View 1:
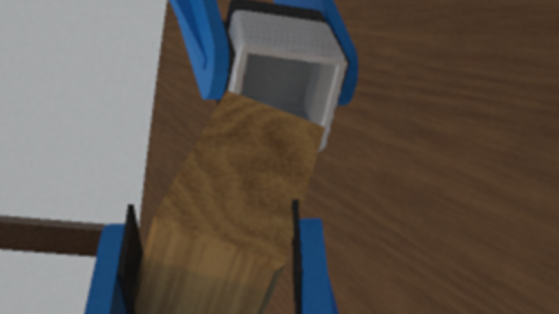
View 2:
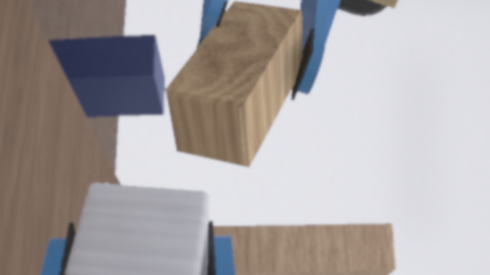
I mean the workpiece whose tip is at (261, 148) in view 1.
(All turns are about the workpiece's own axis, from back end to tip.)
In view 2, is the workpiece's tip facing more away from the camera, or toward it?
Toward
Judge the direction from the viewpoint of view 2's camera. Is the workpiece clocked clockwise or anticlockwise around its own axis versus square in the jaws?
Anticlockwise
